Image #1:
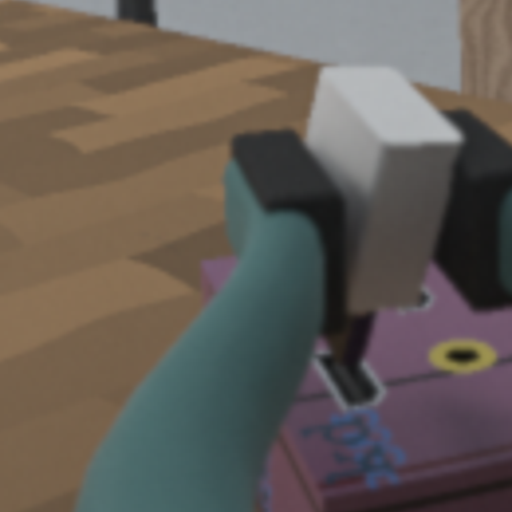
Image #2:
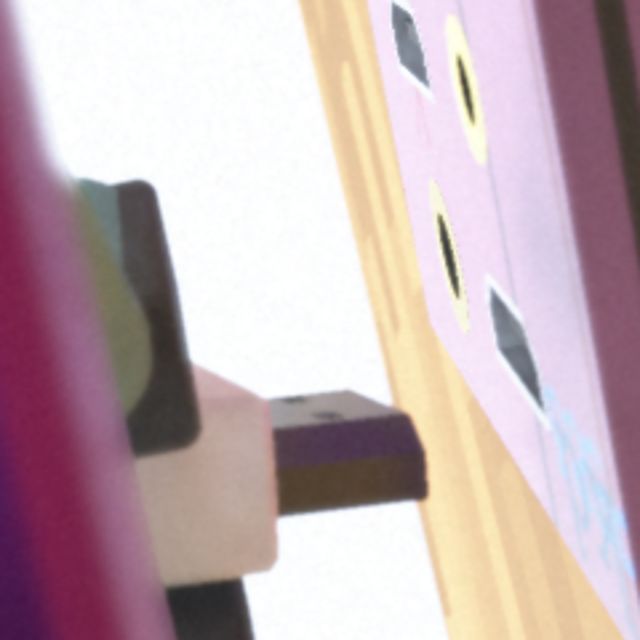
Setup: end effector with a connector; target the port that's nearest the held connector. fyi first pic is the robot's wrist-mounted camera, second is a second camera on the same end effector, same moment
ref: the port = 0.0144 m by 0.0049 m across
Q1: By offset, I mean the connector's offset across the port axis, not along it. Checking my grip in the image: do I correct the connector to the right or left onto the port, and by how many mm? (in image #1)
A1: Right, 1.8 mm

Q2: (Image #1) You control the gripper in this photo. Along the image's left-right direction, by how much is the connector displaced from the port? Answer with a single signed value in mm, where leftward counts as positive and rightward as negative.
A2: +1.8 mm

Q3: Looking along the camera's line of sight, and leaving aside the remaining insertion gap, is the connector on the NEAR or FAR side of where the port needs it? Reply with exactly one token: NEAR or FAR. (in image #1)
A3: NEAR

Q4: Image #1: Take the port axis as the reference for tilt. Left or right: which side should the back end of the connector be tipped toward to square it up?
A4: Left

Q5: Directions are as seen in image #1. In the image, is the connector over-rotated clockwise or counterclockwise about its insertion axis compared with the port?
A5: counterclockwise

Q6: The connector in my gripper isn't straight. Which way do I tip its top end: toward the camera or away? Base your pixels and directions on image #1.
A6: Away from the camera.

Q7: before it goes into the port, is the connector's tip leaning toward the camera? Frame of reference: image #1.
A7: no
